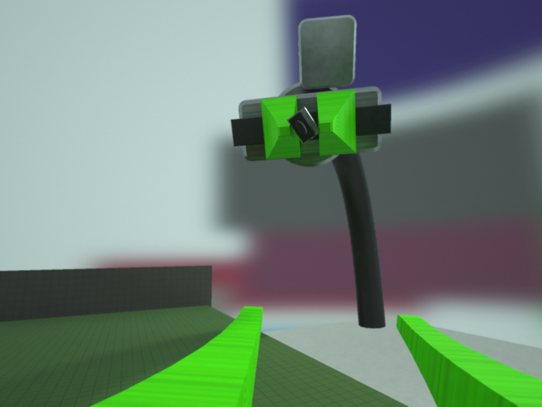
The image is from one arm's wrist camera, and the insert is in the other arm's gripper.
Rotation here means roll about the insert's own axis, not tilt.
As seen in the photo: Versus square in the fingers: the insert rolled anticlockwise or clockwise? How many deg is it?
Anticlockwise, 30°
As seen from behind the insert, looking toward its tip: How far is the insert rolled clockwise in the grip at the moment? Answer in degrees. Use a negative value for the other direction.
30
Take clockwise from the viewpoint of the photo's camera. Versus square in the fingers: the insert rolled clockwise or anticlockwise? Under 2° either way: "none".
Anticlockwise
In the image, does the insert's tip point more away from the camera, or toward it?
Toward
